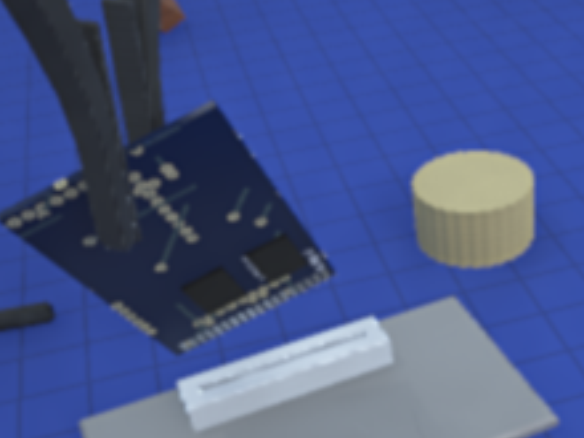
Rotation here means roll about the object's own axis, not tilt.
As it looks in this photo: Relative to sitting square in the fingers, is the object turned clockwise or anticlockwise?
anticlockwise
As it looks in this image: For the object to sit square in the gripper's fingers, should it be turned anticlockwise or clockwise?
clockwise
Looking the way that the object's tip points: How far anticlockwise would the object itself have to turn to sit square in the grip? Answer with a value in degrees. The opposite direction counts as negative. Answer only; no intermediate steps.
-30.2
